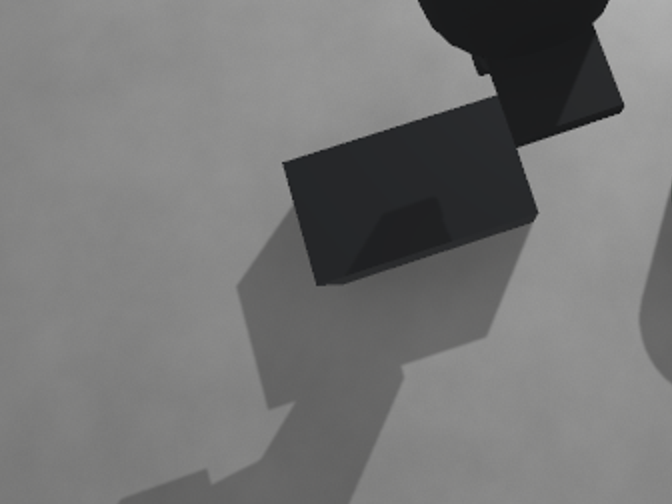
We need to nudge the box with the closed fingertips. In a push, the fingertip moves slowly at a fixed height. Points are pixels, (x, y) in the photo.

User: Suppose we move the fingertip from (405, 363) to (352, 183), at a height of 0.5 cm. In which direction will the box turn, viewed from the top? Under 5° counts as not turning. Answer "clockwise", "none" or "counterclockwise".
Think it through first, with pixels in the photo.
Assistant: In the photo, it goes mostly up.
The center of mass is at (416, 194). Projected to the push's height, it's at (420, 198).
The push's line passes left of the center of mass.
Pushing up, left of the center of mass, turns it clockwise.
Answer: clockwise
